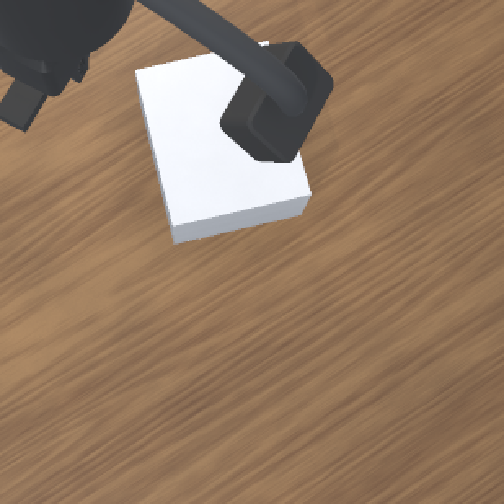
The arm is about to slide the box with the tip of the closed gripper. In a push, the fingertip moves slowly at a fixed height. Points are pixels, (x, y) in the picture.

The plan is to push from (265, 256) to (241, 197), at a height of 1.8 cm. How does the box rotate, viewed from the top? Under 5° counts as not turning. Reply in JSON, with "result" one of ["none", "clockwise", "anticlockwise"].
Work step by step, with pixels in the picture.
In the picture, it goes mostly up.
The center of mass is at (220, 144).
The push's line passes through the center of mass.
Pushing up, through the center of mass, slides it with almost no turn.
Answer: {"result": "none"}
